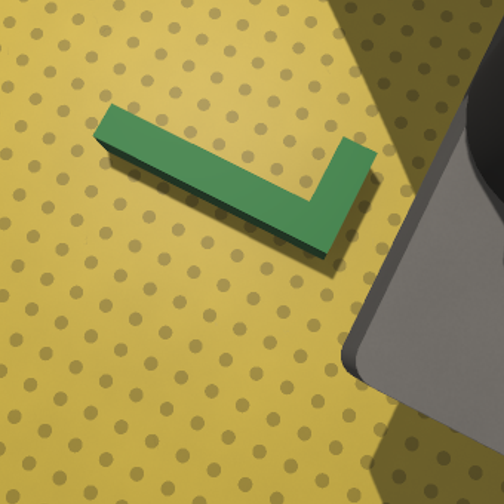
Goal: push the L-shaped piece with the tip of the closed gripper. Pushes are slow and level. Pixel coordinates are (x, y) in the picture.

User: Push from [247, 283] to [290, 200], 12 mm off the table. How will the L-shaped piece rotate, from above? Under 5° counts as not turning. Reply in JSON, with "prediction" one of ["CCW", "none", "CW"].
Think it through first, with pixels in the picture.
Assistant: In the picture, it goes mostly up.
The center of mass is at [247, 183].
The push's line passes right of the center of mass.
Pushing up, right of the center of mass, turns it counterclockwise.
Answer: {"prediction": "CCW"}
